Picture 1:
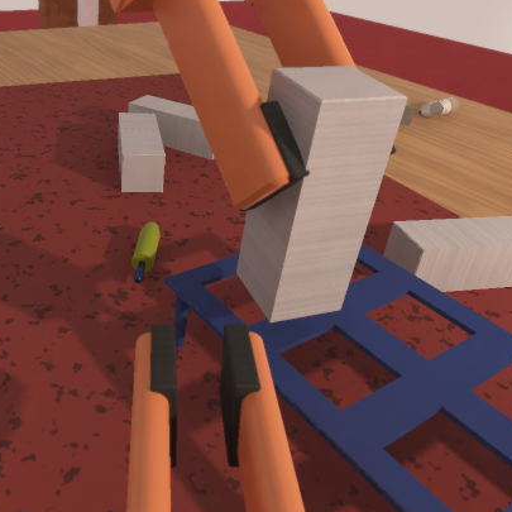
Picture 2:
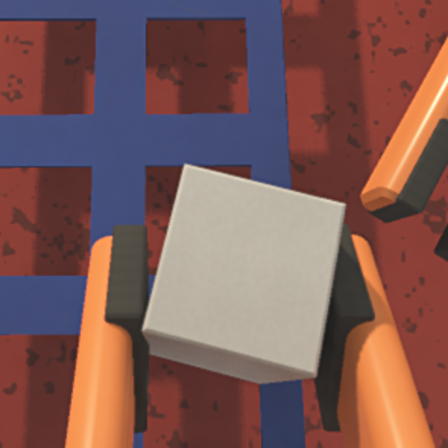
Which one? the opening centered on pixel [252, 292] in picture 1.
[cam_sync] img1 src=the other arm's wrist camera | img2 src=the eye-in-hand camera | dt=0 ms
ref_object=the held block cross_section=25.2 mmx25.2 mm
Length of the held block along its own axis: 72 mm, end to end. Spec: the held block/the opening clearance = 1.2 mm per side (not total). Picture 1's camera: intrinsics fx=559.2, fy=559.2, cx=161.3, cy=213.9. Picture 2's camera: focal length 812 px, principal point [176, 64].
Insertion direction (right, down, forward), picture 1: [-0.06, 0.87, 0.49]
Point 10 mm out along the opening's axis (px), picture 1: [256, 270]
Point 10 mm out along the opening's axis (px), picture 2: [203, 397]
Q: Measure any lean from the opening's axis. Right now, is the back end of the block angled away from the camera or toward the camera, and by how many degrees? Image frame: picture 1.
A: Toward the camera, 2 degrees
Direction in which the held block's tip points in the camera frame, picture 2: [-0.02, 0.38, 0.93]
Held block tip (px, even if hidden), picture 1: [286, 292]
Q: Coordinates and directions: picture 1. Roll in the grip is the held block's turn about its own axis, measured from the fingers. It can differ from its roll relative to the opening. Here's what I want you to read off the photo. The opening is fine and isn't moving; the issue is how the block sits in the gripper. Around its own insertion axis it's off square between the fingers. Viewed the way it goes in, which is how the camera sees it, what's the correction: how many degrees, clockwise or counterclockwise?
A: 15 degrees counterclockwise
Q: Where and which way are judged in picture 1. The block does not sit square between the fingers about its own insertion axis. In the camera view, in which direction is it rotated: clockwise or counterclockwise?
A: Clockwise
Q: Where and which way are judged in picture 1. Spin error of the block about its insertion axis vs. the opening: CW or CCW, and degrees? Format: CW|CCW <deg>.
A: CW 15
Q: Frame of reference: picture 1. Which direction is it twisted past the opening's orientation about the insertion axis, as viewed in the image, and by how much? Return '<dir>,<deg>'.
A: clockwise,15
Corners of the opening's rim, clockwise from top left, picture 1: [200, 282], [256, 263], [306, 301], [247, 326]
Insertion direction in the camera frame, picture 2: [0.00, 0.33, 0.94]
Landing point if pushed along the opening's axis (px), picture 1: [279, 323]
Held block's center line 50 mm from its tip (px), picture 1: [319, 155]
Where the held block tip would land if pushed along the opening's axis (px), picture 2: [214, 314]
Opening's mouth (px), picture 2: [201, 394]
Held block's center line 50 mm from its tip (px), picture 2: [235, 283]
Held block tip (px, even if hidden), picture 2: [217, 311]
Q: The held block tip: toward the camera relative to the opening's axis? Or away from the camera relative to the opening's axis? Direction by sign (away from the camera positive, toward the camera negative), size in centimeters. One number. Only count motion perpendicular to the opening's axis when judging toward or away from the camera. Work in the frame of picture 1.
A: -1.46
